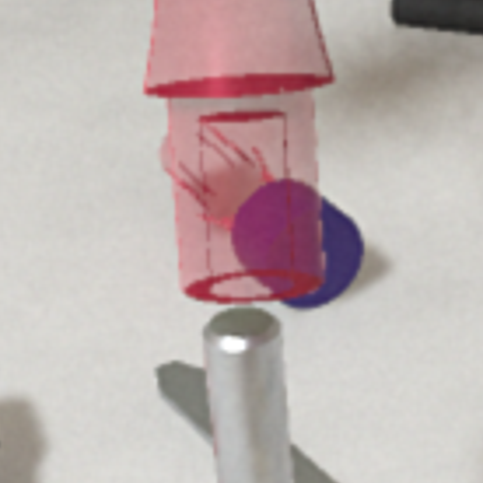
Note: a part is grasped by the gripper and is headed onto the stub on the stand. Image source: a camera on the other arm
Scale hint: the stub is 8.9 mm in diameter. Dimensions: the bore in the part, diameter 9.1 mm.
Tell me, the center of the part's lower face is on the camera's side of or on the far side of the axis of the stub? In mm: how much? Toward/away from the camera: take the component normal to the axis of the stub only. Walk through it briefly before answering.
Lower end at x=252, y=286, stub at x=241, y=322
Gap along the axis ≈ 5.7 mm
Pushed straight on, it lands at x=256, y=331
Its miss has a component of 10.7 px towards the camera
Scale that way ≈ 4.54 px/mm
Offset = 10.7 / 4.54 = 2.4 mm
Final answer: 2.4 mm to the camera's side
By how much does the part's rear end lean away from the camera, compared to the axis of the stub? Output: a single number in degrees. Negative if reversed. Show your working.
If it were straight, the part would be seen about 61° from end-on
It's seen about 76° from end-on
Its rear end leans 76 - 61 = 15° away from the camera, so its lower end points towards the camera
Final answer: +15
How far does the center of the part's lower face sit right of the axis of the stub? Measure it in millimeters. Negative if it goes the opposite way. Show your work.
Lower end at x=252, y=286, stub at x=241, y=322
Gap along the axis ≈ 5.7 mm
Pushed straight on, it lands at x=256, y=331
Its miss has a component of 14.5 px right
Scale that way ≈ 9.07 px/mm
Offset = 14.5 / 9.07 = 1.6 mm
Final answer: +1.6
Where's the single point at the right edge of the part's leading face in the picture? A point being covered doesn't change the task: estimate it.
x=324, y=281
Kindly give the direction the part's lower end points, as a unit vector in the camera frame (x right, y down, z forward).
[0.06, 0.98, 0.20]
